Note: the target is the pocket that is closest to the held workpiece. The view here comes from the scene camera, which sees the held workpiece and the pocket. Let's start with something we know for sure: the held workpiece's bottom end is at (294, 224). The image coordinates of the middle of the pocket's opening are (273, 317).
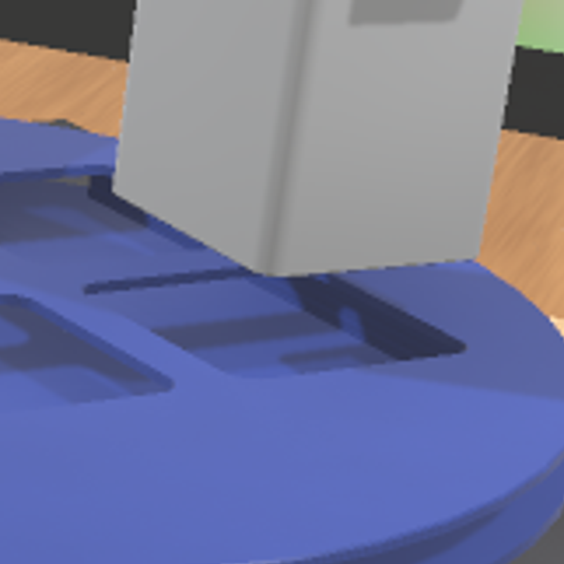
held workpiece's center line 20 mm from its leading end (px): (313, 100)
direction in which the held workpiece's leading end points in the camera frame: [-0.14, 0.89, 0.44]
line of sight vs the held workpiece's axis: 73 degrees
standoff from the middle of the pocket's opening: 0.0128 m
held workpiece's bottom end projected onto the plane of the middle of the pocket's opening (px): (285, 301)
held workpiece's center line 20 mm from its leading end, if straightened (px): (310, 99)

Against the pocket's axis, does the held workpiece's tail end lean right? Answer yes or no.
yes

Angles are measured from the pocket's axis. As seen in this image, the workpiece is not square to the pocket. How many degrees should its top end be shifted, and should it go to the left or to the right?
2 degrees, to the left

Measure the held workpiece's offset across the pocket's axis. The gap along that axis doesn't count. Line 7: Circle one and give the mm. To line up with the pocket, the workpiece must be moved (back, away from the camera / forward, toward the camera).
Forward, toward the camera, 9.1 mm
